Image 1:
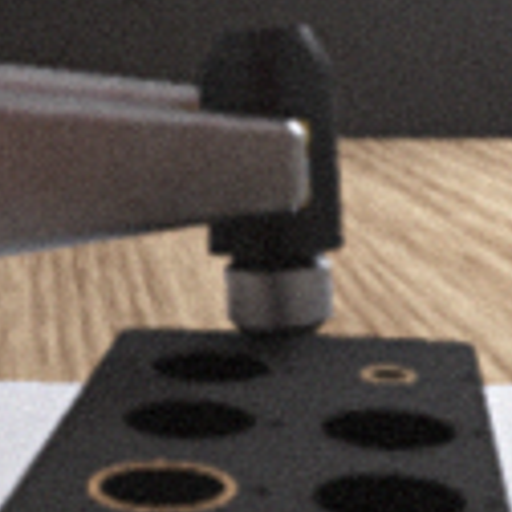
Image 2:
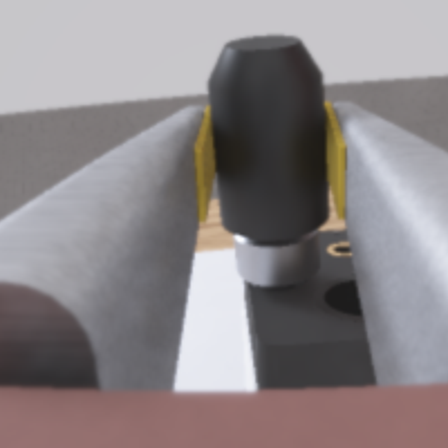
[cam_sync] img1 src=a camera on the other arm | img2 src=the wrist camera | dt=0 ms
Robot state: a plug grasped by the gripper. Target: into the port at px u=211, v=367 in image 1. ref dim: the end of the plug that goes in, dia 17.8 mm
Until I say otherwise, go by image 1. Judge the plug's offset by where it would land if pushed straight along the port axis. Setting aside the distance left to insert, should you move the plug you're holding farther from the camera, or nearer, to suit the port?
Nearer
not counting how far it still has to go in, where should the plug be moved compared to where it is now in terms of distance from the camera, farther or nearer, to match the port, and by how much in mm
nearer, 17 mm
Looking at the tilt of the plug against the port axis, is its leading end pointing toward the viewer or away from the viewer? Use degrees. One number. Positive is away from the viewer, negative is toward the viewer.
-3
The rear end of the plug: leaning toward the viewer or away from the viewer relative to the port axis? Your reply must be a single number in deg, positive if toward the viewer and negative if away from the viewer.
-3
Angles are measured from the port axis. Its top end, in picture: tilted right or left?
left
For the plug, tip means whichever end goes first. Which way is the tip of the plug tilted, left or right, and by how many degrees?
Right, 5 degrees
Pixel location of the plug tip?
(281, 332)
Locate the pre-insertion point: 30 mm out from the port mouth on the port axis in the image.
(213, 176)
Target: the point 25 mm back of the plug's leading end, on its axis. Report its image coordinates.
(272, 182)
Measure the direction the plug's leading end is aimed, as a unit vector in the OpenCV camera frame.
[0.06, 1.00, 0.07]
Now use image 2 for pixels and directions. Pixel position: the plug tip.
(279, 276)
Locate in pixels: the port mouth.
(368, 297)
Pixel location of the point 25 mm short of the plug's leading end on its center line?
(271, 166)
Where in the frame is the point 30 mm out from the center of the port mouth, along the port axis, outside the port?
(370, 154)
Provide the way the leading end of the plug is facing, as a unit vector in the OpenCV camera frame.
[0.08, 0.93, 0.35]
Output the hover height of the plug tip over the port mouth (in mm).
2
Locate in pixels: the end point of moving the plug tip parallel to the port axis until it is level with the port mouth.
(279, 283)
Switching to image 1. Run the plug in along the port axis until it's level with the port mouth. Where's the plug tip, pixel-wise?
(281, 341)
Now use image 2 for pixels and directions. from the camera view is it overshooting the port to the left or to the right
to the left
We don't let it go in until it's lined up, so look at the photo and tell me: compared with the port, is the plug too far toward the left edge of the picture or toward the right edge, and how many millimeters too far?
Toward the left edge, 19 mm
